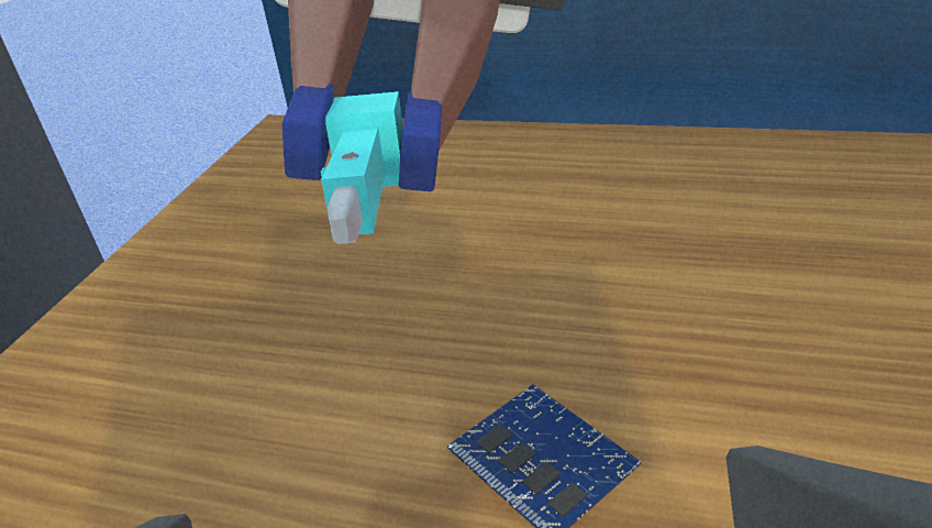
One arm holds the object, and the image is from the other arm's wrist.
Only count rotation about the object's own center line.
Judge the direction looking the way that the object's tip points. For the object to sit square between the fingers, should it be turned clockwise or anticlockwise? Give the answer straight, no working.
anticlockwise
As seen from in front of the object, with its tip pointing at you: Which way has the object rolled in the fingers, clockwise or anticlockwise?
anticlockwise
